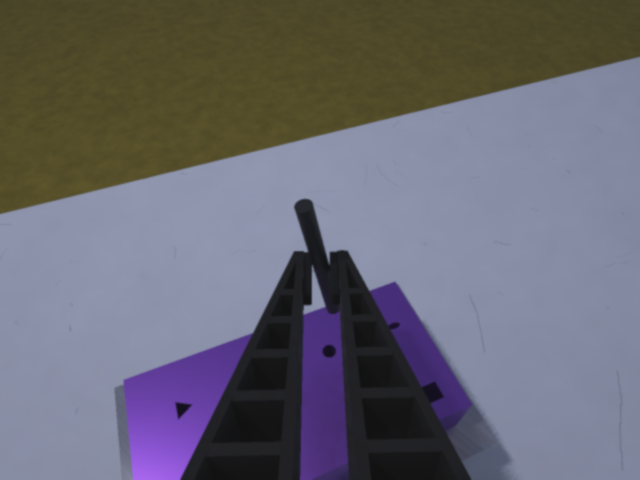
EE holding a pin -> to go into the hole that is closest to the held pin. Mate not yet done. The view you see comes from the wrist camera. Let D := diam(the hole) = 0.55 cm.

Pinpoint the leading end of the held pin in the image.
[333, 307]
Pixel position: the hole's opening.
[329, 351]
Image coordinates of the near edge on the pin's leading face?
[333, 314]
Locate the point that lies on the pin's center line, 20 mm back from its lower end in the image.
[323, 274]
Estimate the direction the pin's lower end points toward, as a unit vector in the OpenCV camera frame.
[0.16, 0.63, 0.76]
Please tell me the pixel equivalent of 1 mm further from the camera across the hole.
2.4
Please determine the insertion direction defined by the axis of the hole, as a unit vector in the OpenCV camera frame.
[0.00, 0.65, 0.76]
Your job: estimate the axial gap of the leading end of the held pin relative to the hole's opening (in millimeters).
33.7
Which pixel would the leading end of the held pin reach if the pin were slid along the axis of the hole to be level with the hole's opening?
[332, 351]
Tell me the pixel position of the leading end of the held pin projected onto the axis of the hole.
[329, 307]
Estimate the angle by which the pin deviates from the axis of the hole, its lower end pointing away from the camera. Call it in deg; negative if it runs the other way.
0.6
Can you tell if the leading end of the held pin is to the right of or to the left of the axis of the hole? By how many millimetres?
1.2 mm right
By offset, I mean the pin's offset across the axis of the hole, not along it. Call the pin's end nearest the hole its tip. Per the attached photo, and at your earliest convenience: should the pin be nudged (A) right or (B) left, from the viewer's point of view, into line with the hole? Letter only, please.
B
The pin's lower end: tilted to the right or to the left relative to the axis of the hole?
Right
